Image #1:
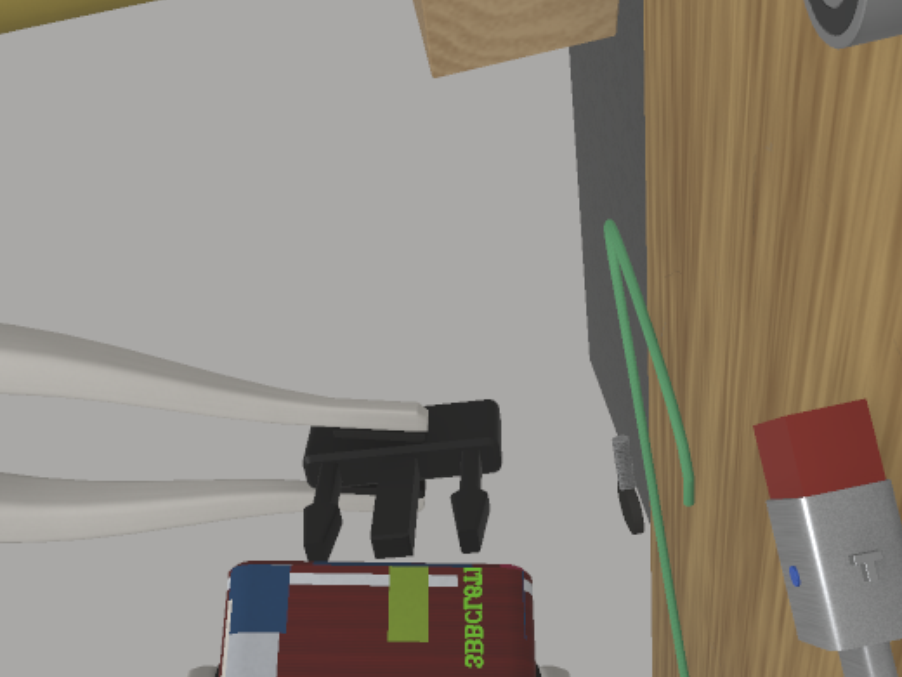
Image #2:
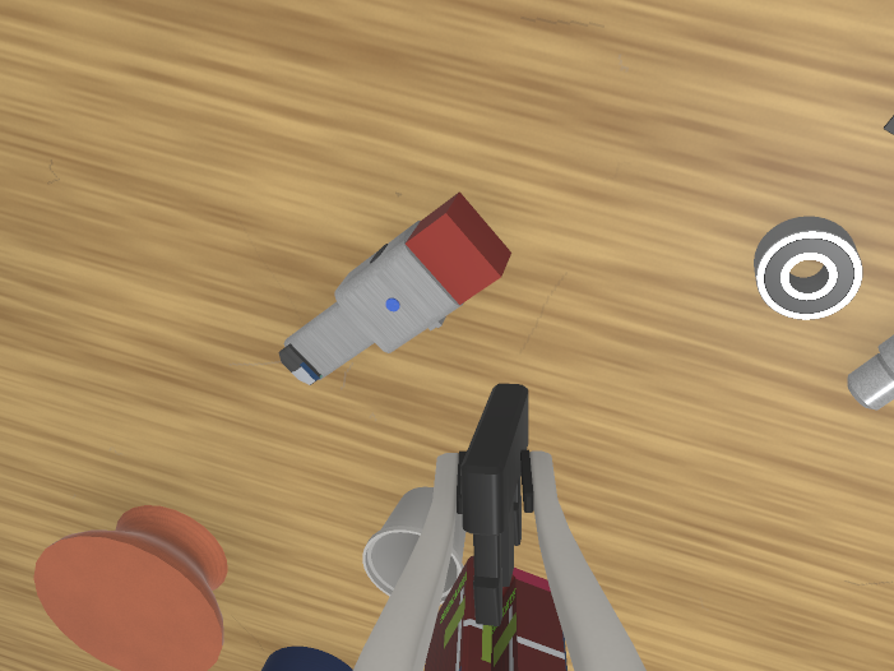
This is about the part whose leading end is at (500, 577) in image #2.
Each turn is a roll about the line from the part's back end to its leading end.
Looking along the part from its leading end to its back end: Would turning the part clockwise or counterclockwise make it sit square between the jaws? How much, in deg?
Clockwise, 11 degrees

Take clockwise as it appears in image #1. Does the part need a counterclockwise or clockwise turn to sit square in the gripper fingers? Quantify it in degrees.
Clockwise, 11 degrees
